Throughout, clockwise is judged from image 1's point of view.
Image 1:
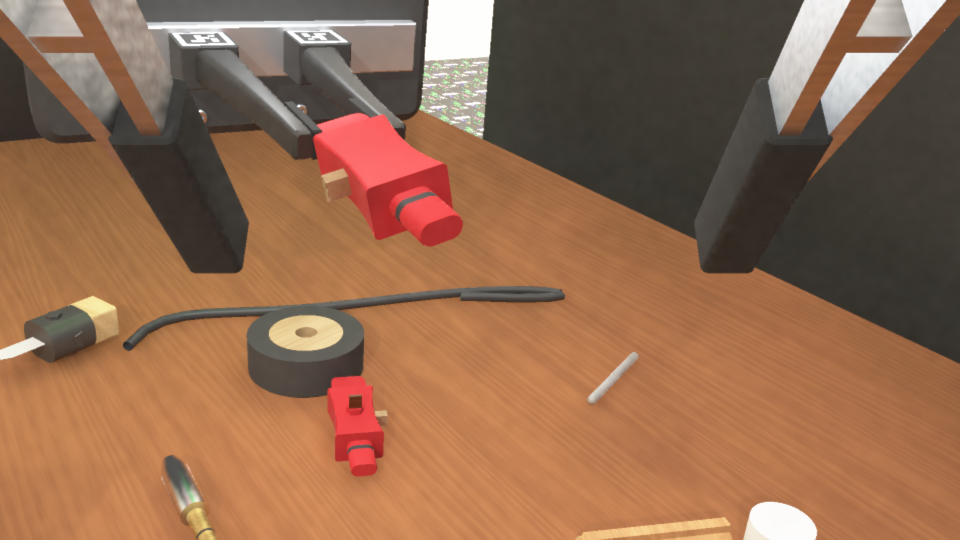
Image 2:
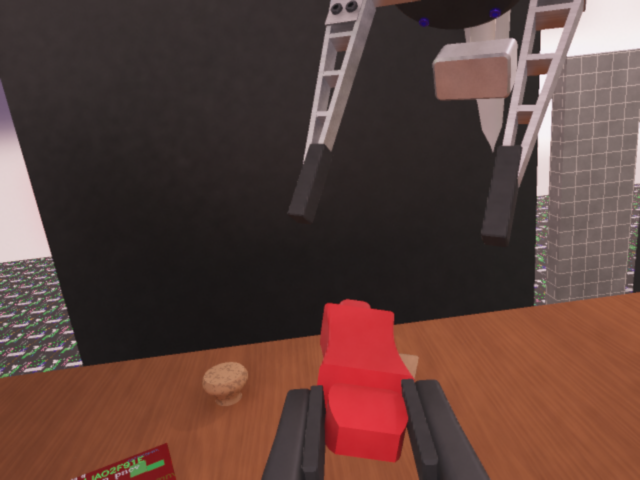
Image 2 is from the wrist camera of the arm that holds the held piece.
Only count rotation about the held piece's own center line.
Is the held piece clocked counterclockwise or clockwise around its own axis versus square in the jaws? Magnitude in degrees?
13° counterclockwise
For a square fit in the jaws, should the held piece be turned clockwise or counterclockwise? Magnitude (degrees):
13° clockwise
